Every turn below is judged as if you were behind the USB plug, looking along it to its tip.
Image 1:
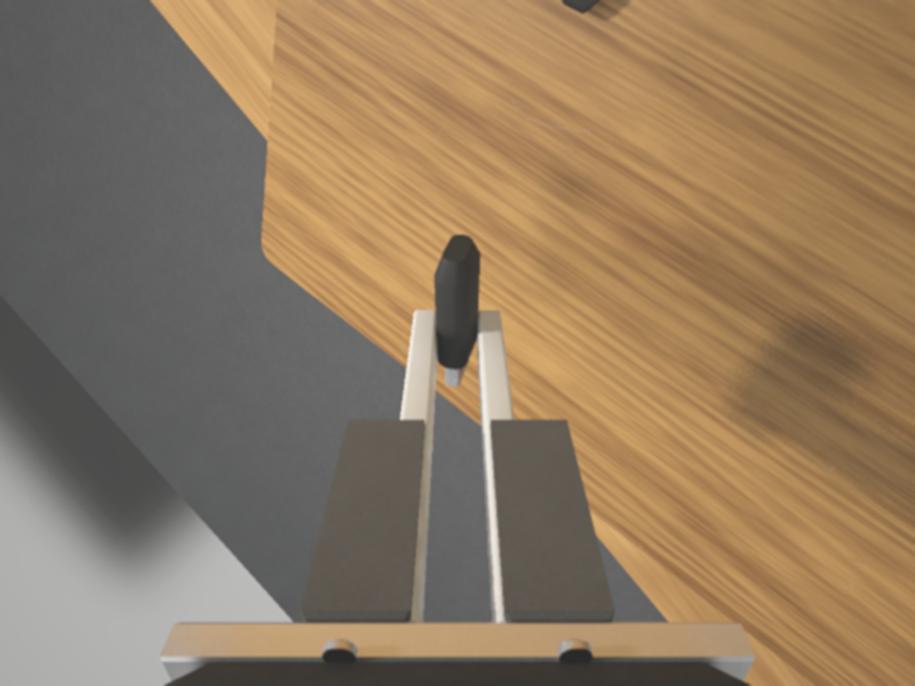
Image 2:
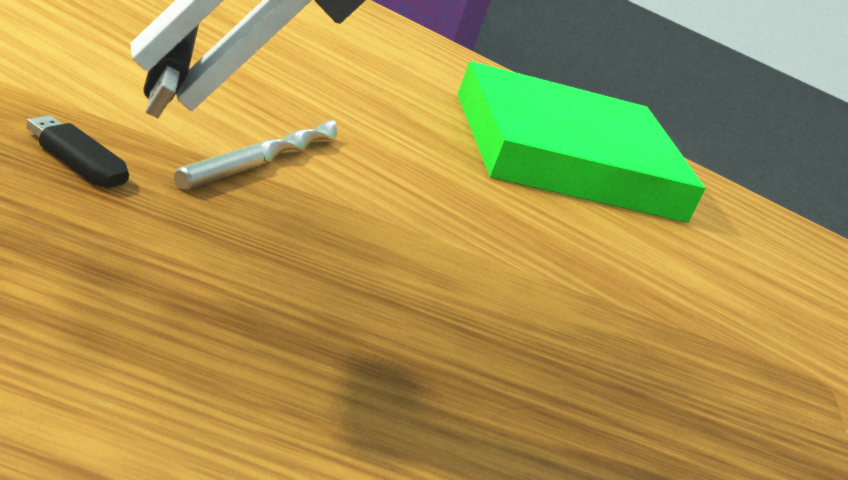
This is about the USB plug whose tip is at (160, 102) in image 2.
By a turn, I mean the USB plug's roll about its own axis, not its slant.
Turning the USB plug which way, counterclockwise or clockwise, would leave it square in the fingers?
counterclockwise
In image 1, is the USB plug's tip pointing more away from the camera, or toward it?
away
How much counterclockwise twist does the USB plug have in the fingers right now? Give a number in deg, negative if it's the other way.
-18
